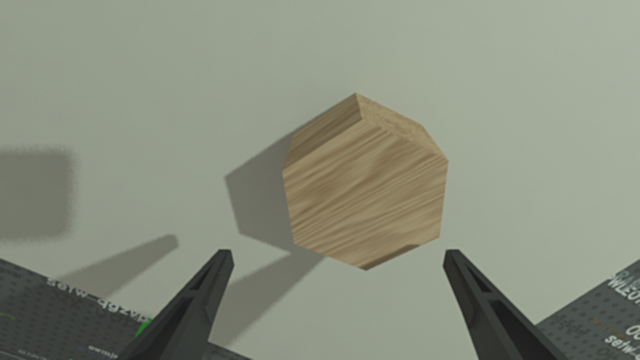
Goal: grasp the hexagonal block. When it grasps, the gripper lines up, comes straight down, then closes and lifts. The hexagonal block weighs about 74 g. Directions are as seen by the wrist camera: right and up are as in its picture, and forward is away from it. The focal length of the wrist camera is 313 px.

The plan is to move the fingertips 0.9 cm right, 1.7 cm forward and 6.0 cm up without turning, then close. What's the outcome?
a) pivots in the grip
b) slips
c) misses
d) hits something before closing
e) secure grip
b

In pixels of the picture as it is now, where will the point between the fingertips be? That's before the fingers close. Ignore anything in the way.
[354, 111]

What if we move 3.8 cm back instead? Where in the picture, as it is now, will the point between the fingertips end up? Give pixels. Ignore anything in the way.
[344, 292]

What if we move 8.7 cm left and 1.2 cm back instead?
[89, 265]

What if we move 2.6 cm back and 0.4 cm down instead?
[341, 291]
